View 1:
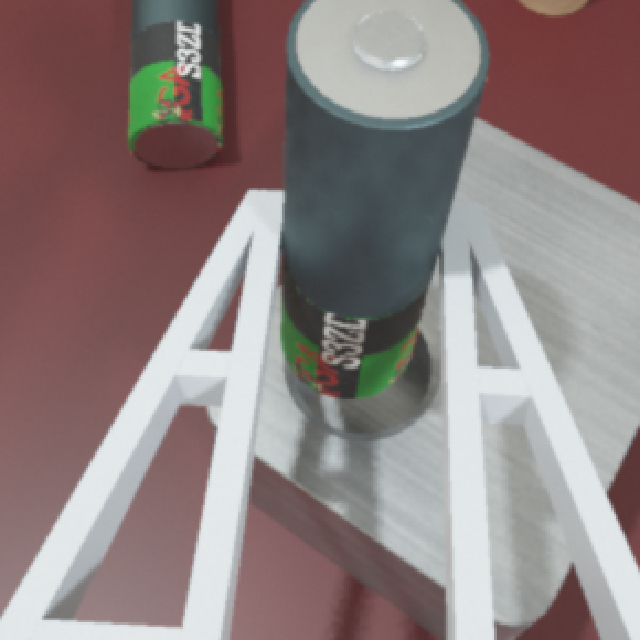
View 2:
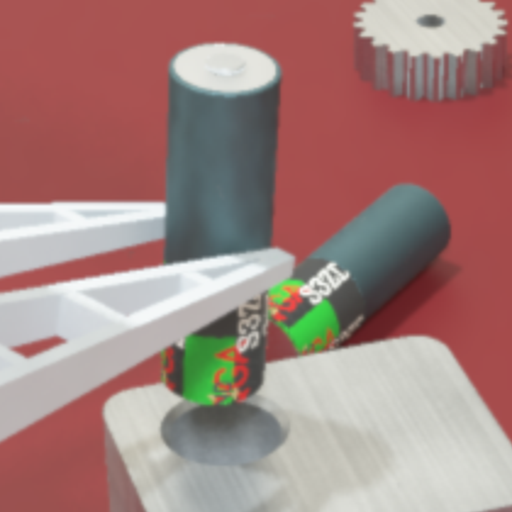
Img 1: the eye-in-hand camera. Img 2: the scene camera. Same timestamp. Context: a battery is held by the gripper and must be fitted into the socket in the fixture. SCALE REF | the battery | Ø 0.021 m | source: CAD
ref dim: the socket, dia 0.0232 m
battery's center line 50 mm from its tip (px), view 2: x=221, y=160
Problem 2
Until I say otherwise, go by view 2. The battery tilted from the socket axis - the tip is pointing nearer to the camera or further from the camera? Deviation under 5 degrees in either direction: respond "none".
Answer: none
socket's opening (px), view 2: x=225, y=427
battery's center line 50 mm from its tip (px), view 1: x=372, y=155
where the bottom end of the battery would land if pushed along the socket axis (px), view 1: x=346, y=361
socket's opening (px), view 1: x=362, y=360
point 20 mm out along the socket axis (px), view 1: x=366, y=313
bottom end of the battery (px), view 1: x=347, y=335
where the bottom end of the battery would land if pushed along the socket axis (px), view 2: x=214, y=422
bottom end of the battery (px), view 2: x=212, y=376
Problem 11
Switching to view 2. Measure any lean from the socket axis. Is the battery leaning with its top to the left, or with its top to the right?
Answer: Top to the right
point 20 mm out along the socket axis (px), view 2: x=222, y=346
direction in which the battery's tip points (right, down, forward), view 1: [-0.07, 0.61, 0.79]
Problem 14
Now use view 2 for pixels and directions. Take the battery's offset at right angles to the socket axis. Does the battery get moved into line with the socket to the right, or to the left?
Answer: right
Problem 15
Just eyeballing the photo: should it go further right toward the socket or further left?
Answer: It should go further right.
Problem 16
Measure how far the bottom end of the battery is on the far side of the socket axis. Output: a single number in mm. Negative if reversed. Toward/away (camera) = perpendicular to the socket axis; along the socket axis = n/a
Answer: 1.7
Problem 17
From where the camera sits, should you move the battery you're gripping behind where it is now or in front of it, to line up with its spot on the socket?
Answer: In front
